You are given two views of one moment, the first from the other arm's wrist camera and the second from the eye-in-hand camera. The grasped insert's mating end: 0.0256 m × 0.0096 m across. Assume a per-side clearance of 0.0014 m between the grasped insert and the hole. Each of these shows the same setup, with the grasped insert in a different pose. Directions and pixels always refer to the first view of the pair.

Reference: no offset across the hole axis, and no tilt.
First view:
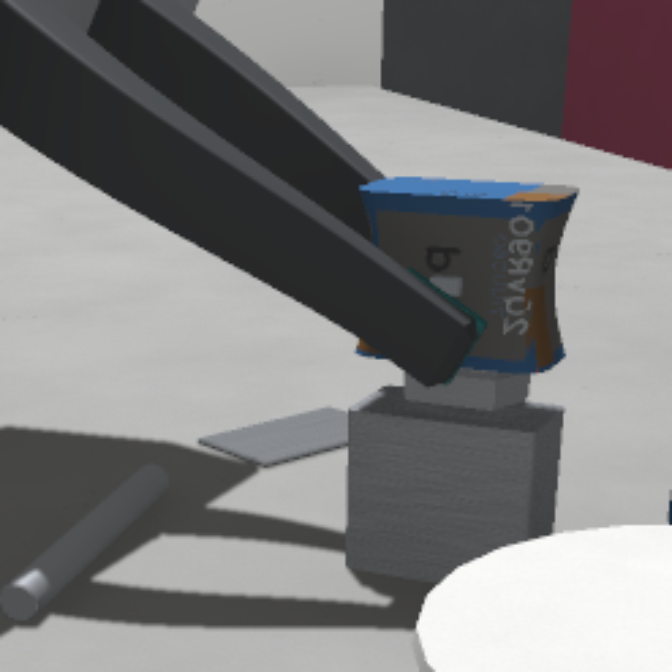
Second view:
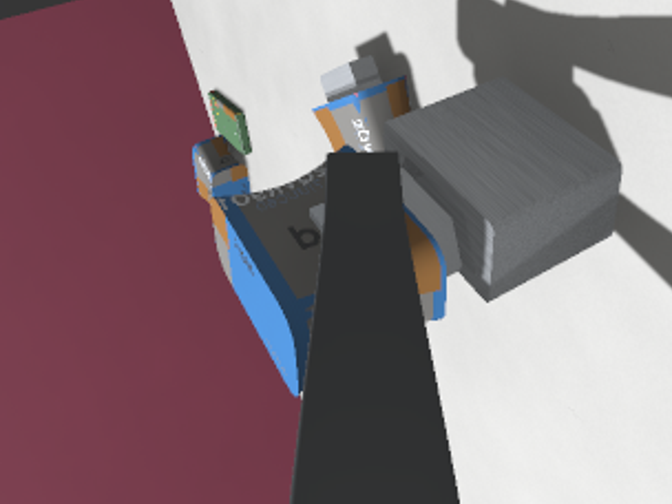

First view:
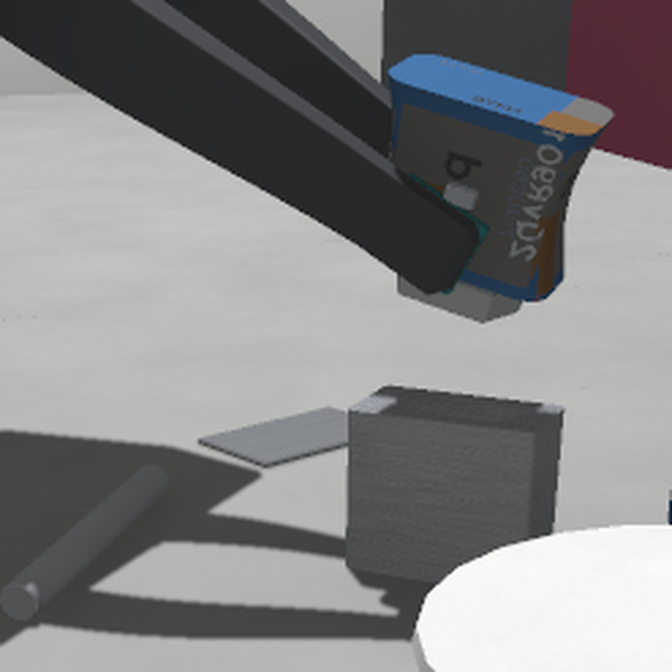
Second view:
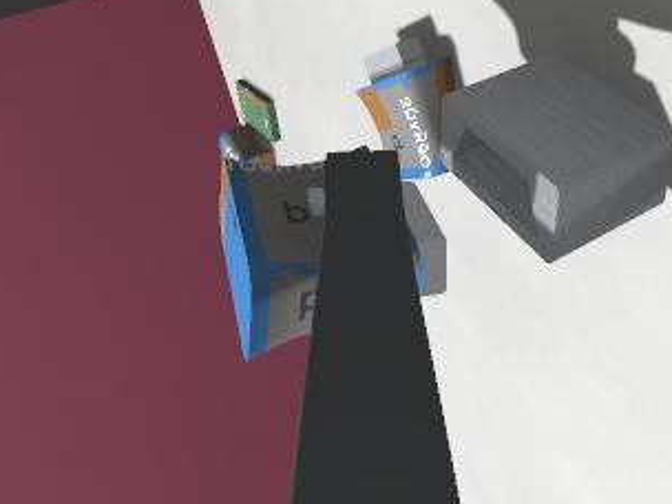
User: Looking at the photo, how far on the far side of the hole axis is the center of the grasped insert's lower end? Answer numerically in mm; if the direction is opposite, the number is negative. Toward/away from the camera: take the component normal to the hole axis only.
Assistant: 3
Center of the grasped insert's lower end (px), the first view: [448, 300]
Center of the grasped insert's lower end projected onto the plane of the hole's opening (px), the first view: [443, 403]
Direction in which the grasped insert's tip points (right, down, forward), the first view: [-0.14, 0.76, 0.64]

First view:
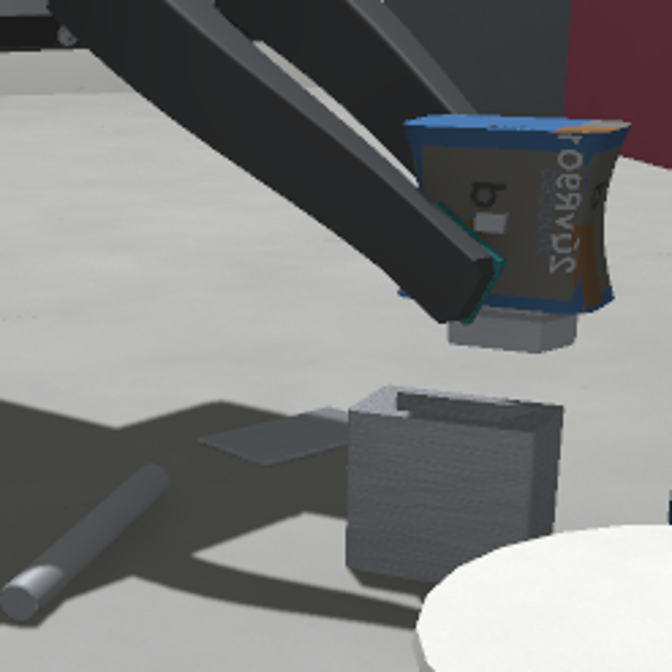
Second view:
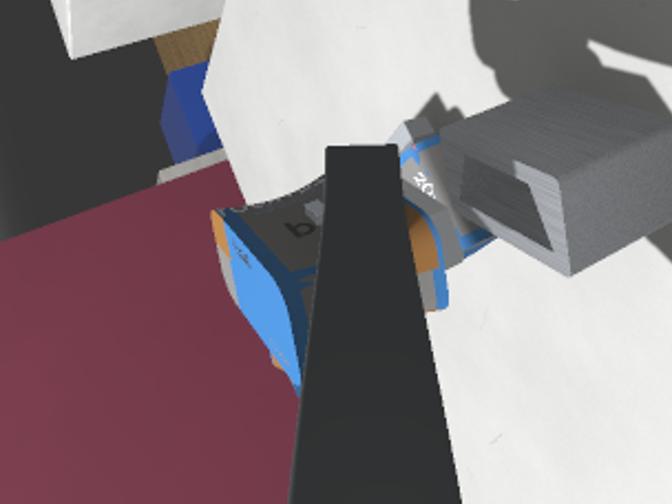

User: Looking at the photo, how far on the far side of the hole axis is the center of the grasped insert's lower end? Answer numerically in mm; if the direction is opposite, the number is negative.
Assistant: -1
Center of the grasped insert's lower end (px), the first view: [501, 343]
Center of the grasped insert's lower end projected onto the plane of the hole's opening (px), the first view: [496, 411]
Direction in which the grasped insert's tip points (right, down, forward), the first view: [0.01, 0.90, 0.44]

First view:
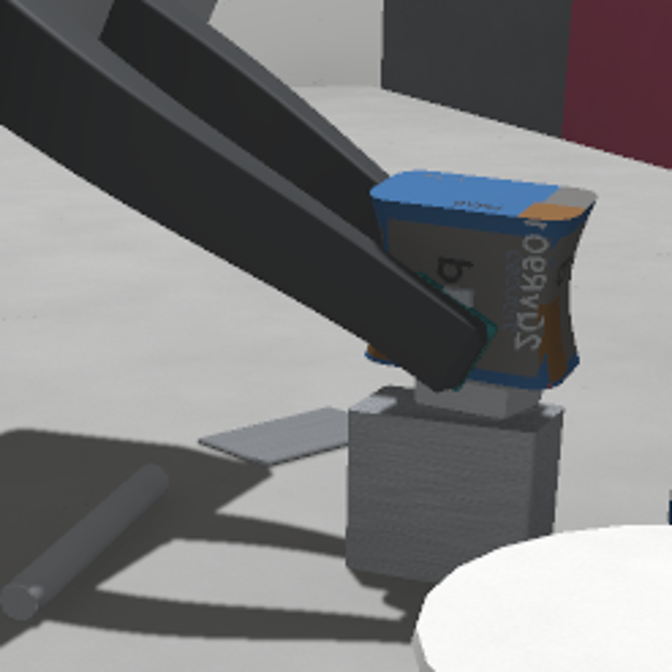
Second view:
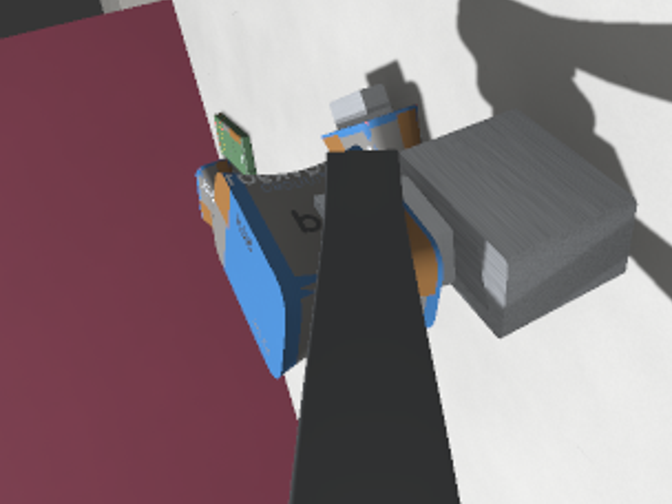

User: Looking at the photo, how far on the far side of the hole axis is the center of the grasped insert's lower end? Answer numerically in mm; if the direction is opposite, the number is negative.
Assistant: -4
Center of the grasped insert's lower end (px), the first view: [468, 402]
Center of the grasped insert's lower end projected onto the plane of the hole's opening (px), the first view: [467, 414]
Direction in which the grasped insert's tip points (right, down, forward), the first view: [0.02, 0.83, 0.56]

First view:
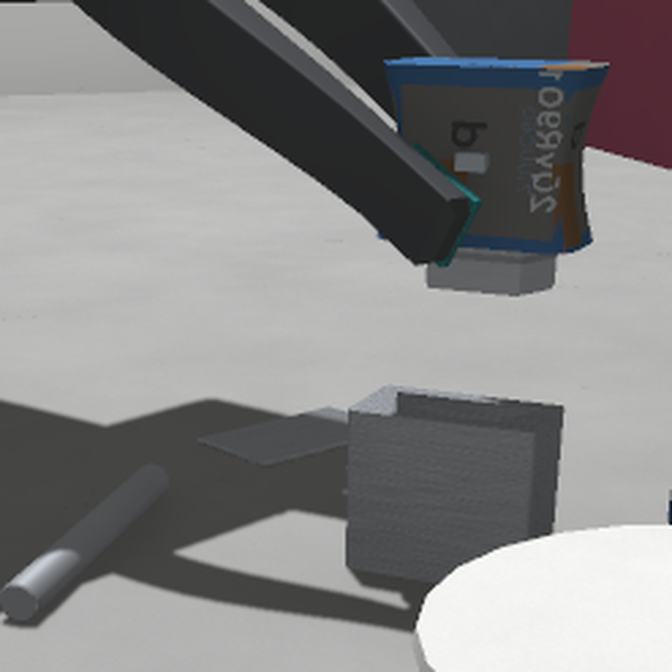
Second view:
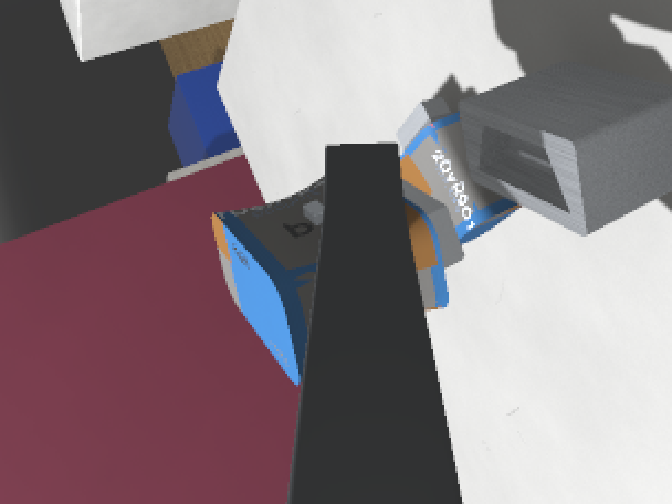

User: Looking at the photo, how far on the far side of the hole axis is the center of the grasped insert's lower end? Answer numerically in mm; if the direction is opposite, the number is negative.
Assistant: 2
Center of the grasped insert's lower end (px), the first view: [480, 287]
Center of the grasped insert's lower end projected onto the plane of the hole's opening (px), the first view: [473, 405]
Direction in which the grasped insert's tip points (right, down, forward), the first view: [0.00, 0.90, 0.44]
